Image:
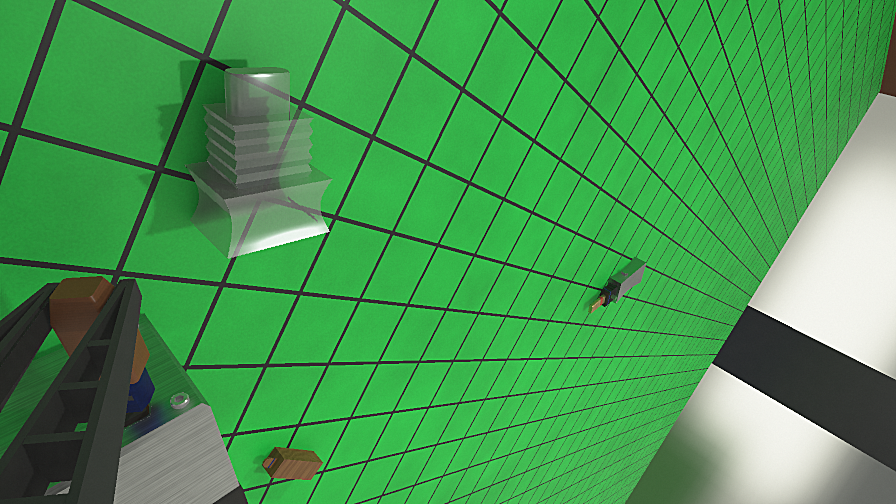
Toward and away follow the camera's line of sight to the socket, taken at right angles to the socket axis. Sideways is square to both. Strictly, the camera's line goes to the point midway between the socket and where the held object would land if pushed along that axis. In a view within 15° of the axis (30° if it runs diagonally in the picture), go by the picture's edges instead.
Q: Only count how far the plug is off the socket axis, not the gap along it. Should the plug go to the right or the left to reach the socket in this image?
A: The left

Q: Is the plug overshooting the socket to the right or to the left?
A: right

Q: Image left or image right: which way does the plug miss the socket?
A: Image right

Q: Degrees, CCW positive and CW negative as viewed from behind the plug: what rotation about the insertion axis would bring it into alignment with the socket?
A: 36°

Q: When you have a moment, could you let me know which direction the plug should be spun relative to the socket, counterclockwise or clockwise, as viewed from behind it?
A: Counterclockwise

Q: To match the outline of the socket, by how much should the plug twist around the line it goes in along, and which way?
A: Anticlockwise, 36°.
